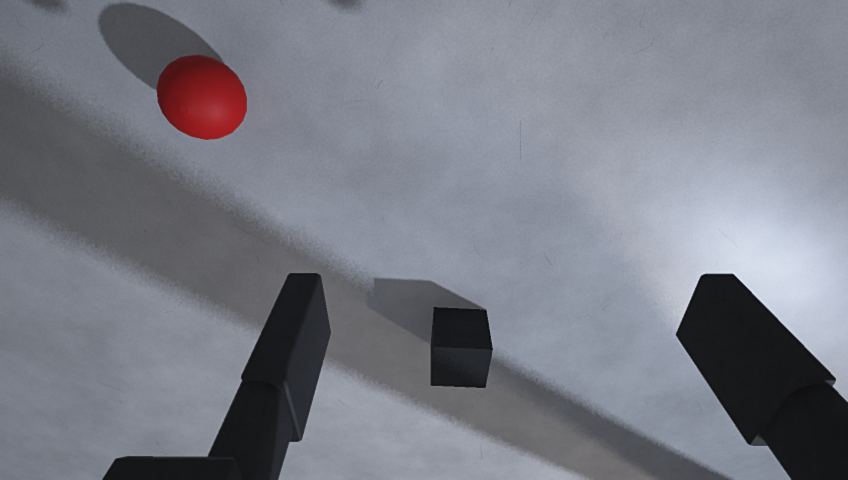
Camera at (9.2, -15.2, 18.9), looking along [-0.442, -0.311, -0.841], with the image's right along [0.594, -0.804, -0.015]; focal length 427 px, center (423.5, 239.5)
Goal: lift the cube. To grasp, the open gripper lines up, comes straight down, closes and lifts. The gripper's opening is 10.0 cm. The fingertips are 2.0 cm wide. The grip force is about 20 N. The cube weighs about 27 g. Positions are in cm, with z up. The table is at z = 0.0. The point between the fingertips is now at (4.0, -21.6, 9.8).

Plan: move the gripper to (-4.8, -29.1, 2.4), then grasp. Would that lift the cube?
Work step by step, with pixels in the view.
Open fingertips: (391, 371) and (567, 372)
Their height above the table: 2.4 cm
Way in: clear.
The fingers overlap it by 0.7 cm from their tips.
Width at the pads: 3.1 cm
Once gripped, the pads press on it head-on.
Weight: about 27 g
Center of mass: (459, 346), 1.0 cm horizontally from the middle of where it's gripped
The pads can hold that.
Answer: Yes.
